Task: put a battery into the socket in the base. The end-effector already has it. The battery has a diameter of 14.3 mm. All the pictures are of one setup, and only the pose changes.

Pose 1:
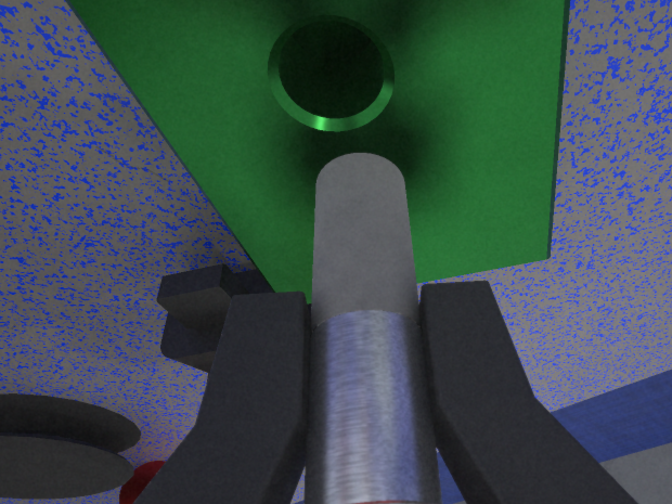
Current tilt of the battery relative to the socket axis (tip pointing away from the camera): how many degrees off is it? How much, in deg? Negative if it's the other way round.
0

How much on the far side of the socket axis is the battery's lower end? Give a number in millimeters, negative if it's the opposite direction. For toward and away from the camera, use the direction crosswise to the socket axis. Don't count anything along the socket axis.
12.3

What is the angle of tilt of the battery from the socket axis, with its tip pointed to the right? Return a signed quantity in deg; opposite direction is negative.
1

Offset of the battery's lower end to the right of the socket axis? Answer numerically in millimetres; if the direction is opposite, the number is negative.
3.9

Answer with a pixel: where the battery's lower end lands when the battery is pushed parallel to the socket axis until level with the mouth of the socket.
(358, 144)

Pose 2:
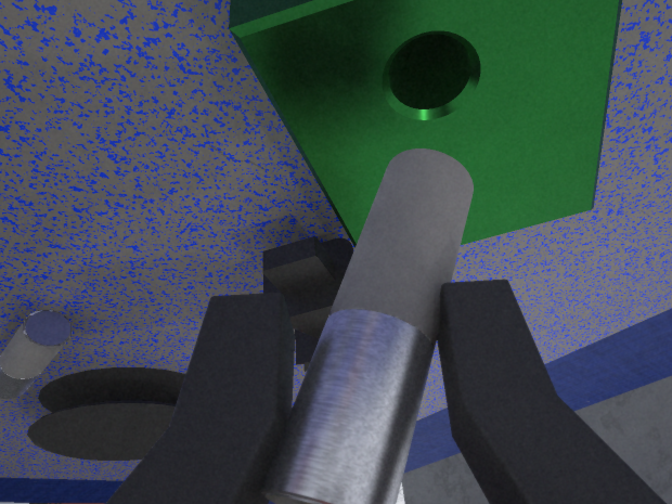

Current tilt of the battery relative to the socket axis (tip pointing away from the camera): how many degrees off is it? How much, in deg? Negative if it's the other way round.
7

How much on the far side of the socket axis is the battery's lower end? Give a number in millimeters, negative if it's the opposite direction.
-2.6

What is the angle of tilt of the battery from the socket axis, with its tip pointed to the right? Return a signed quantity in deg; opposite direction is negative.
23

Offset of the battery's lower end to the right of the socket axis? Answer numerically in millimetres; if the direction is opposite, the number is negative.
-5.1

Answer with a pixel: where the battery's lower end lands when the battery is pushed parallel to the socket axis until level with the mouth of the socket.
(402, 76)
